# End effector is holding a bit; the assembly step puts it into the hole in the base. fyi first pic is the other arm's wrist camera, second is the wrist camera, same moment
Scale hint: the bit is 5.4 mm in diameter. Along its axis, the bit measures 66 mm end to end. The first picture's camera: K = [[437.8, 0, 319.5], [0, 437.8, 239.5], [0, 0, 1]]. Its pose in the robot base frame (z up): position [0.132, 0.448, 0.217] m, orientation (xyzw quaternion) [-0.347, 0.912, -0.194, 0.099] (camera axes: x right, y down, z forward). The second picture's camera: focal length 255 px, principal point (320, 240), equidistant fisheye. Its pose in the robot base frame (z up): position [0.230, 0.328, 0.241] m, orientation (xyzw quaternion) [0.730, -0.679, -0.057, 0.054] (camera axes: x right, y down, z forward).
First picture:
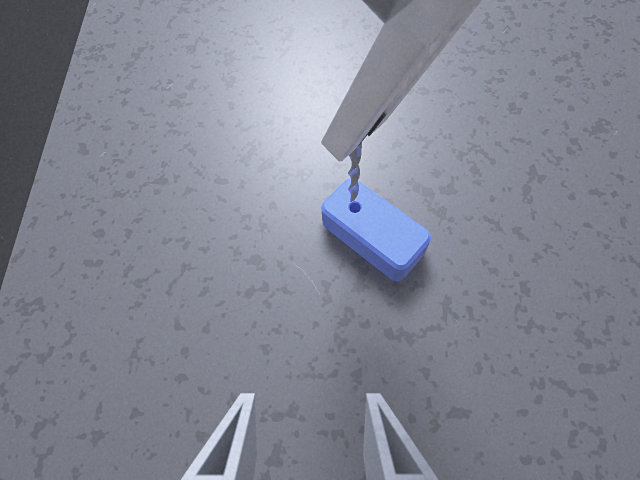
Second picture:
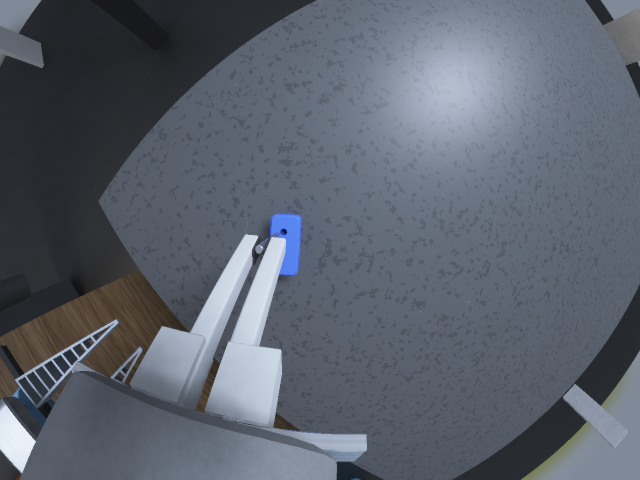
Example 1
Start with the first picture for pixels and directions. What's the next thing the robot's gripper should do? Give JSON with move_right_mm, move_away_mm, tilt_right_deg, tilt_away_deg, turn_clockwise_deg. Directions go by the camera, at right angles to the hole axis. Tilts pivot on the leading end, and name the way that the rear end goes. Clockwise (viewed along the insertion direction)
{"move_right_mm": 1.3, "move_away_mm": 2.3, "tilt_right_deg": 0, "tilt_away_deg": 0, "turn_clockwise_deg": 0}
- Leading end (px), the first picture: (352, 197)
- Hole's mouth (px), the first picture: (355, 207)
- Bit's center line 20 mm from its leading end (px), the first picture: (353, 174)
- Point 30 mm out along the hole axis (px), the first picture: (356, 175)
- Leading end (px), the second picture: (277, 234)
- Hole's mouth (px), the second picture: (283, 232)
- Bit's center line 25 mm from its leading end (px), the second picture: (272, 239)
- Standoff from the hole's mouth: 13.4 mm
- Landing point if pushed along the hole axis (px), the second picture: (280, 232)
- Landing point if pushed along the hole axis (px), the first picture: (352, 211)
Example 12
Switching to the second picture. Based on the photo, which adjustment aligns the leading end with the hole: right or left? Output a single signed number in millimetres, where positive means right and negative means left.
+2.6
